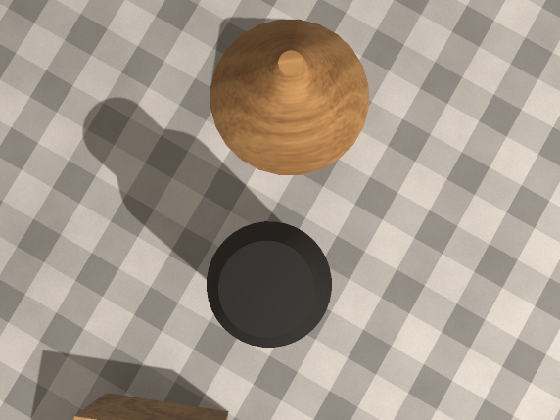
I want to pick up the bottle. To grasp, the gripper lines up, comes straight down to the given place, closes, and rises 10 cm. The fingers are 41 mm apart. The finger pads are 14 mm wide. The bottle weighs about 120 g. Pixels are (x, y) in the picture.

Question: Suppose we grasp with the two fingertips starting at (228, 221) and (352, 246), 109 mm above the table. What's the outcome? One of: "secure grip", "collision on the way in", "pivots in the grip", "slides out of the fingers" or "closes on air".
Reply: slides out of the fingers
